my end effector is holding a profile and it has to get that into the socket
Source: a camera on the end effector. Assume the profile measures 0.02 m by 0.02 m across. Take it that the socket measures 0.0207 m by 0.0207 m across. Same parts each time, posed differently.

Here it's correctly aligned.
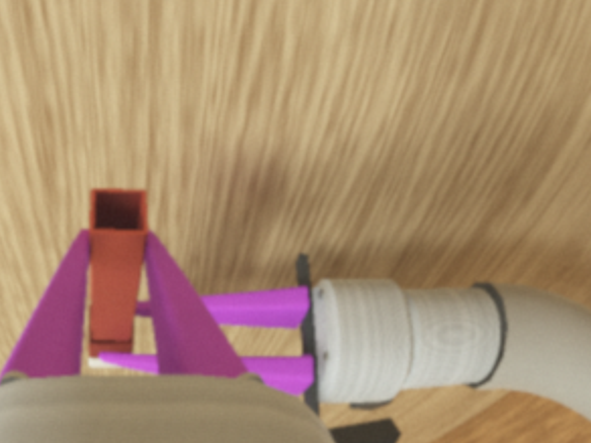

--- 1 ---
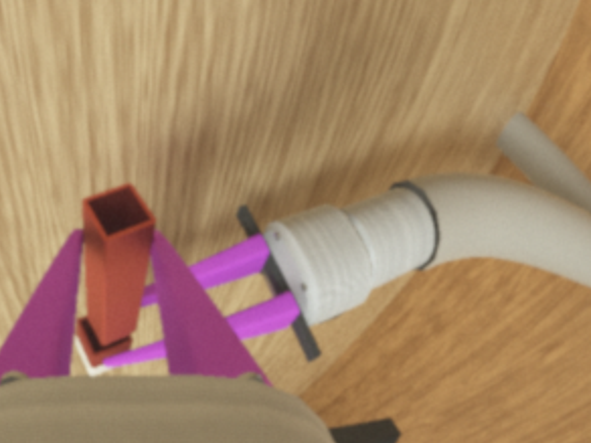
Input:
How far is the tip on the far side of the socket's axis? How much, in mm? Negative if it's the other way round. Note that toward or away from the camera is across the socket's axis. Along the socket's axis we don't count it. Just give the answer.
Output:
1.8
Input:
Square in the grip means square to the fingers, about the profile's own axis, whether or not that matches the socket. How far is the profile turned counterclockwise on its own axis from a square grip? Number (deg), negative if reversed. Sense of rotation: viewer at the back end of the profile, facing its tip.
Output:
27
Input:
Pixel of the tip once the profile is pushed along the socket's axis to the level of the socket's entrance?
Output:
(110, 328)
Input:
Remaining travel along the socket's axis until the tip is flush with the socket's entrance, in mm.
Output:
Unclear at this size: probably 0 to 17 mm. A closer look would help.

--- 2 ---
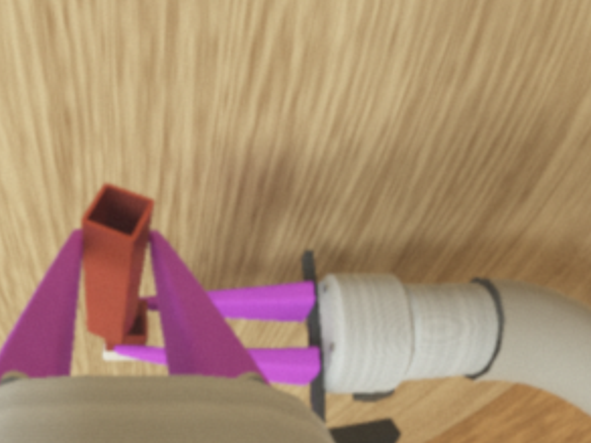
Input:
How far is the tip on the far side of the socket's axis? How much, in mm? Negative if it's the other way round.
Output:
-7.6
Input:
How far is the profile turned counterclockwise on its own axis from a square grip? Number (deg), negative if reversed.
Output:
-24
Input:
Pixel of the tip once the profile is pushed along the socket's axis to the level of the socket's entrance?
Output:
(111, 329)
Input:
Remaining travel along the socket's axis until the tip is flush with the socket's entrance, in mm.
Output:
Unclear at this size: probably 0 to 19 mm. A closer look would help.

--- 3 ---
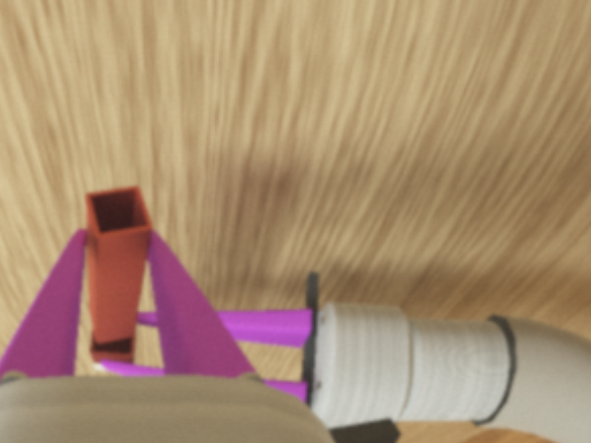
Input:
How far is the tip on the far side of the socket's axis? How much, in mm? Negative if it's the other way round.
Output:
2.8
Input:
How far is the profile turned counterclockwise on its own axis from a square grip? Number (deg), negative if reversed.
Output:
13
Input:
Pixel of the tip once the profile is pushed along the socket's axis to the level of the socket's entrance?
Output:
(112, 329)
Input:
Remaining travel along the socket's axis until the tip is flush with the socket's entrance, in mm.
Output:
Unclear at this size: probably 0 to 21 mm. A closer look would help.
